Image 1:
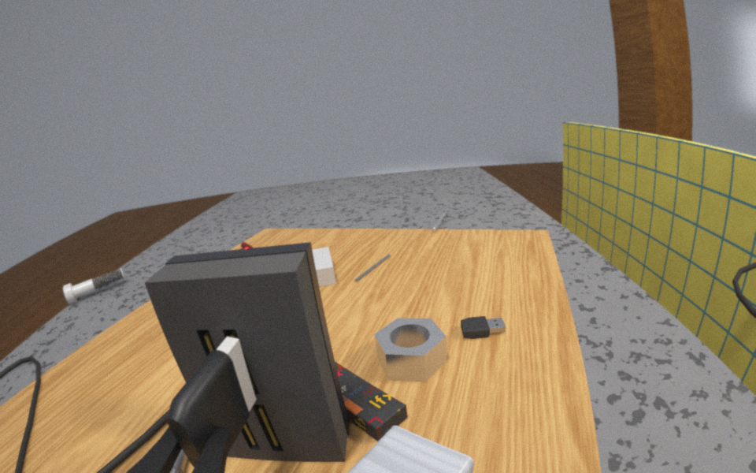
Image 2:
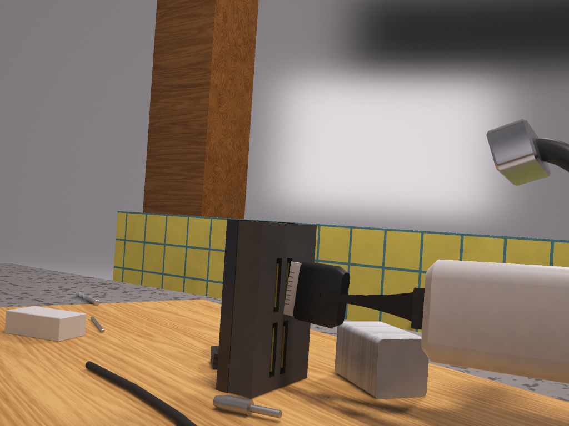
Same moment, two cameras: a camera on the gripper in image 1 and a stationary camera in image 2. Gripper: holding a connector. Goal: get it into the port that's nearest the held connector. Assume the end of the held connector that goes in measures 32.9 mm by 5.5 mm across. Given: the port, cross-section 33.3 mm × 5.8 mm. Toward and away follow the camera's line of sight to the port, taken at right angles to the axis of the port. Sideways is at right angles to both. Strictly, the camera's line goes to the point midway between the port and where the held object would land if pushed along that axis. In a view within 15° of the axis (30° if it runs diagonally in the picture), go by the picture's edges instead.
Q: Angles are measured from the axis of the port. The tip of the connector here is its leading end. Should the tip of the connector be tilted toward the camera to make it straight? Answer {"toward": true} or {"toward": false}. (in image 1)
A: {"toward": false}
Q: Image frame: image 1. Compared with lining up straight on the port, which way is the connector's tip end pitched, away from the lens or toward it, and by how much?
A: Toward the lens, 7°
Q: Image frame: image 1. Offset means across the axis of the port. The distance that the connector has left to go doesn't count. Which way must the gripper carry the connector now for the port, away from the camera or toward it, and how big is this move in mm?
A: Toward the camera, 2 mm.
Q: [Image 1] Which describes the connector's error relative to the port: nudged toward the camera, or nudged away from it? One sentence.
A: It's nudged away from the camera.
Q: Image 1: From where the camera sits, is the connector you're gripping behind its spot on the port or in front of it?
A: Behind
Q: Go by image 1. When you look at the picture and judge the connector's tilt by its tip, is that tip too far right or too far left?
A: The tip is too far right.
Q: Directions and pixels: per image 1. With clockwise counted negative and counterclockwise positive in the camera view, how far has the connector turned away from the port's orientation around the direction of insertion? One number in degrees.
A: -6°
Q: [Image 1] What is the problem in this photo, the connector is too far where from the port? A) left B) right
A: B
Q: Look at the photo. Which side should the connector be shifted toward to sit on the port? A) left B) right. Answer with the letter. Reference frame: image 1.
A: A
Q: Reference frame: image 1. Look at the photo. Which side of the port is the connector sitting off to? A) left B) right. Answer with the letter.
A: B
